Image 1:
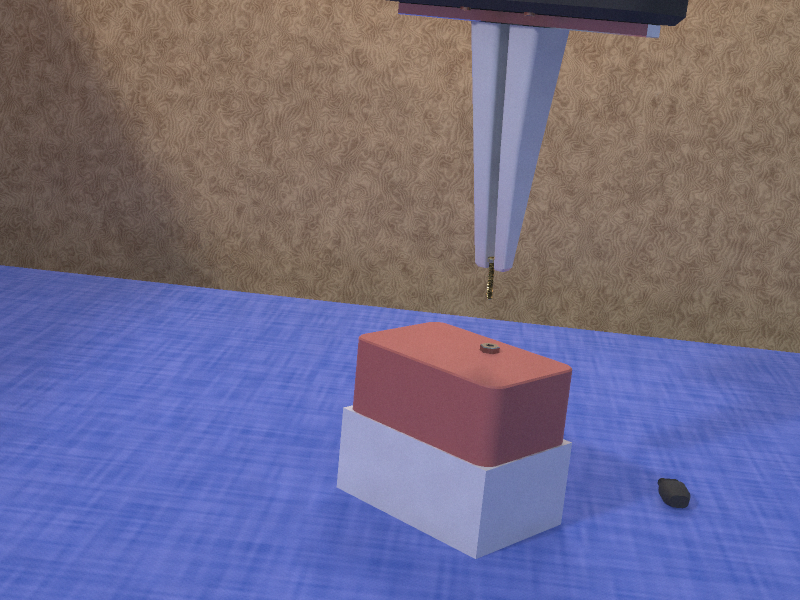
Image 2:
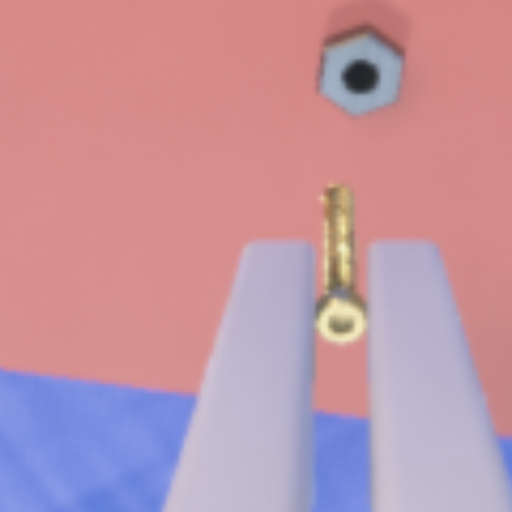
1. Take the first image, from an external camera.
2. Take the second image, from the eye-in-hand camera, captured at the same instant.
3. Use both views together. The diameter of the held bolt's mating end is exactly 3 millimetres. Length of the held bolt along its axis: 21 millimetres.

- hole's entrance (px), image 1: (490, 345)
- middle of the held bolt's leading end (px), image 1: (489, 298)
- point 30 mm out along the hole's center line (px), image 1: (496, 287)
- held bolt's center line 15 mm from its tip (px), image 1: (491, 270)
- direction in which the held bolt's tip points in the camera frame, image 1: [-0.05, 0.95, 0.32]
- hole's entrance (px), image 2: (360, 77)
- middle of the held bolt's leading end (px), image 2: (338, 195)
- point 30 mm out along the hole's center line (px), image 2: (363, 203)
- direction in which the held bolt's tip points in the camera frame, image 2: [-0.01, -0.49, 0.87]
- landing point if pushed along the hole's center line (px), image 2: (338, 95)
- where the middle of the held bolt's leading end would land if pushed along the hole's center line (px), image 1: (484, 345)

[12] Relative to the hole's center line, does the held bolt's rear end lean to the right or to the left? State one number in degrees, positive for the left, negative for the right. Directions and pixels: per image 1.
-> +2

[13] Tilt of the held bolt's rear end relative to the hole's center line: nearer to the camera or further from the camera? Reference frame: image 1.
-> nearer

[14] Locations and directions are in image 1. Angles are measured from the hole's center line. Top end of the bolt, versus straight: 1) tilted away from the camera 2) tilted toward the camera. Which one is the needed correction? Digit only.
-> 1

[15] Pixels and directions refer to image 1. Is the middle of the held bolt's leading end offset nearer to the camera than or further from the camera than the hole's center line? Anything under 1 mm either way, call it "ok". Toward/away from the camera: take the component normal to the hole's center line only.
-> ok

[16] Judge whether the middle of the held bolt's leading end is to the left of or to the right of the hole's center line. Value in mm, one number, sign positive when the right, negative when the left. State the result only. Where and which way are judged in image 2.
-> -2.4

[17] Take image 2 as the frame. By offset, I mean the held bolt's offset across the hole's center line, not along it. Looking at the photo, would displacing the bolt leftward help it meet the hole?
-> No
